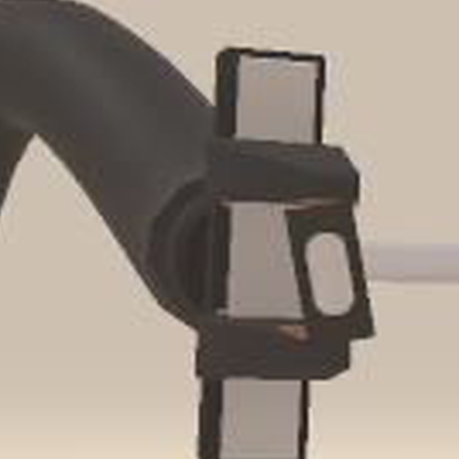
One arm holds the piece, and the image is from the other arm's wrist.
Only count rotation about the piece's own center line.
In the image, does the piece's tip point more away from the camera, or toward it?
Toward
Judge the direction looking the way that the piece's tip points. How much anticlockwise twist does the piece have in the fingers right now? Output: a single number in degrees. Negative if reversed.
-12
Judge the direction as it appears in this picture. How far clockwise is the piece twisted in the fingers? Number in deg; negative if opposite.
-12
